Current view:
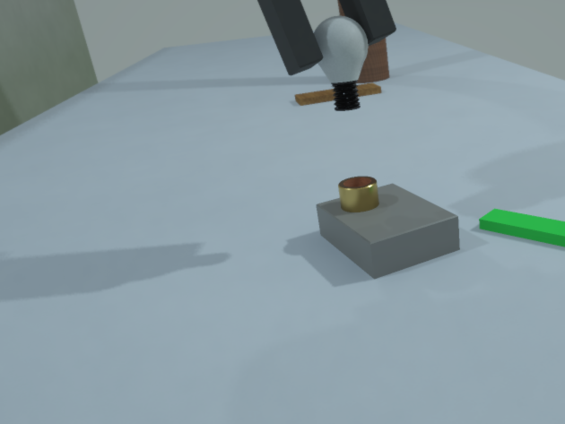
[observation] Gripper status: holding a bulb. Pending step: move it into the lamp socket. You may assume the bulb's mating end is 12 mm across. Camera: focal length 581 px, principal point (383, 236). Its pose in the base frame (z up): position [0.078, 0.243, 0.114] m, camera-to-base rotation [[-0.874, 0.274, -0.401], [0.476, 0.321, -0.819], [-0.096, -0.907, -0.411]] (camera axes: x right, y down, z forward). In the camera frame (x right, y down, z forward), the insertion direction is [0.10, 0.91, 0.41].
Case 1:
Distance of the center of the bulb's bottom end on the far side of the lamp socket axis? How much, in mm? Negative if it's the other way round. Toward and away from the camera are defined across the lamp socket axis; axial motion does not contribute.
1
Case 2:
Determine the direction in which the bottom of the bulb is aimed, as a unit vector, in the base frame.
[0.03, 0.08, -1.00]
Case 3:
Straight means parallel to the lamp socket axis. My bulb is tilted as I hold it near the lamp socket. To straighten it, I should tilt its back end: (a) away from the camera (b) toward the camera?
b
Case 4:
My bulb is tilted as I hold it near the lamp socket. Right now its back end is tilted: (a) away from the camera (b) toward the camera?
a
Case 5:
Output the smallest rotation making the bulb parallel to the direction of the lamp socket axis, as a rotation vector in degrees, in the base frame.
[-4, 2, 0]
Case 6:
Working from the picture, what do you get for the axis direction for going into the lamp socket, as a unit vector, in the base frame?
[0.00, 0.00, -1.00]
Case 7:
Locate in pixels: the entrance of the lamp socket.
(357, 182)
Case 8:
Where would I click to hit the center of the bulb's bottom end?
(347, 109)
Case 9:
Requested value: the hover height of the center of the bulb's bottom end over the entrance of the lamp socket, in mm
34 mm
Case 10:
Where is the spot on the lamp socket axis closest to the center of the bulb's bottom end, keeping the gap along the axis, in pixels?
(348, 109)
